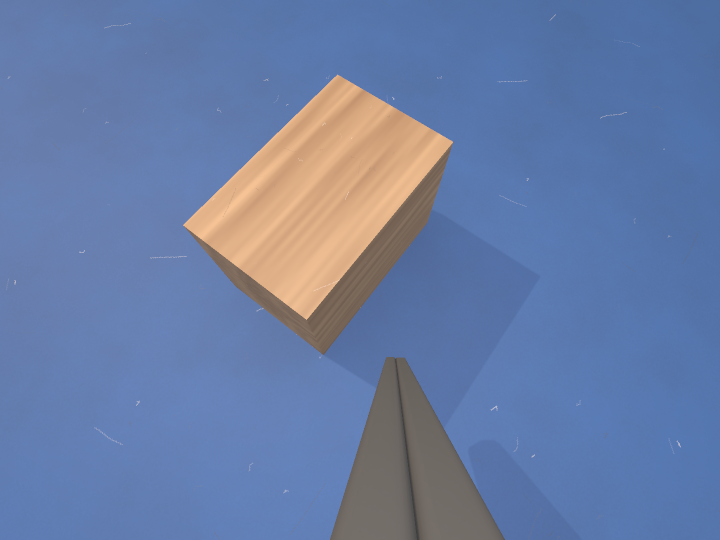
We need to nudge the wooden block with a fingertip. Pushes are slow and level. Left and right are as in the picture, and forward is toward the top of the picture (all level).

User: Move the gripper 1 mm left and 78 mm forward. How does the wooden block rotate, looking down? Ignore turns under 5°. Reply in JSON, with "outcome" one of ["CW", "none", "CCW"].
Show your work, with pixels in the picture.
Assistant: The push goes from [394, 369] to [384, 156].
In the picture, it goes mostly up.
The center of mass is at [330, 223]. Projected to the push's height, it's at [327, 203].
The push's line passes right of the center of mass.
Pushing up, right of the center of mass, turns it counterclockwise.
Answer: {"outcome": "CCW"}
